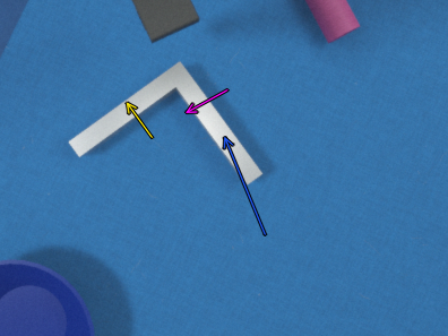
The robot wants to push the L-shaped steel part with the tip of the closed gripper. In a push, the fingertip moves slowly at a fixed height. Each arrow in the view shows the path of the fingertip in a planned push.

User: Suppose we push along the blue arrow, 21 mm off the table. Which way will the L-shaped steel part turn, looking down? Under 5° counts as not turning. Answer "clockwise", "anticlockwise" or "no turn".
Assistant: anticlockwise
